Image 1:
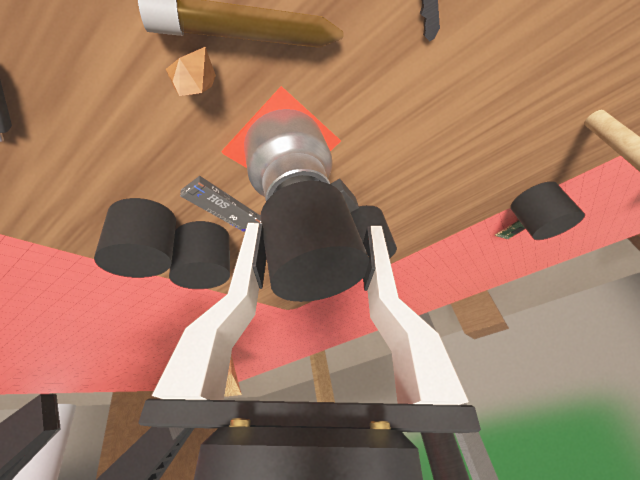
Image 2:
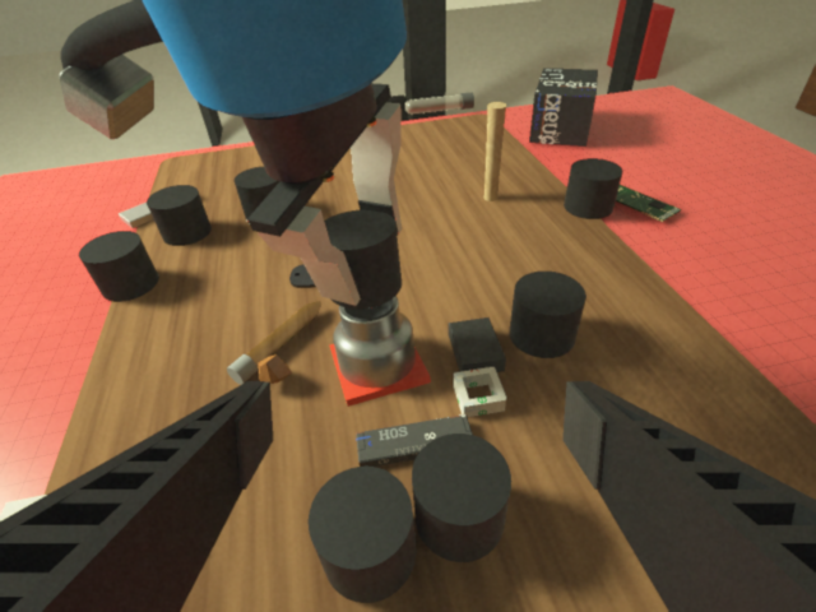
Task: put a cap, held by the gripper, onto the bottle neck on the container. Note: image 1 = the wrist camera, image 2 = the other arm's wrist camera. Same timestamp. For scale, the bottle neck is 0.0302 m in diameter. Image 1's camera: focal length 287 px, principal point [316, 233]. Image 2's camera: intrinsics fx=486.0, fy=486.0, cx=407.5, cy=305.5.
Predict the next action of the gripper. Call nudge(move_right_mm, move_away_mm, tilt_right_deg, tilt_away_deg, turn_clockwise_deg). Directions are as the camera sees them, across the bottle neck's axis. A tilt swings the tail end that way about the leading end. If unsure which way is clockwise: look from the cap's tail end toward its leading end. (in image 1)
nudge(0.3, 0.4, 1, 0, 0)
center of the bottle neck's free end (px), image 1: [299, 196]
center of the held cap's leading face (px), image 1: [303, 213]
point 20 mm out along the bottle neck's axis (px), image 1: [309, 230]
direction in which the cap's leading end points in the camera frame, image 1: [-0.23, -0.77, 0.60]
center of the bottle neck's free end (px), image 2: [368, 303]
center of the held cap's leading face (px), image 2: [364, 286]
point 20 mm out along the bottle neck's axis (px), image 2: [363, 269]
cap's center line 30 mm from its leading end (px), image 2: [355, 231]
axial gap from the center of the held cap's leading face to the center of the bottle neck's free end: 11 mm
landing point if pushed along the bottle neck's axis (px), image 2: [367, 303]
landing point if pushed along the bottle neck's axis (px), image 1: [298, 196]
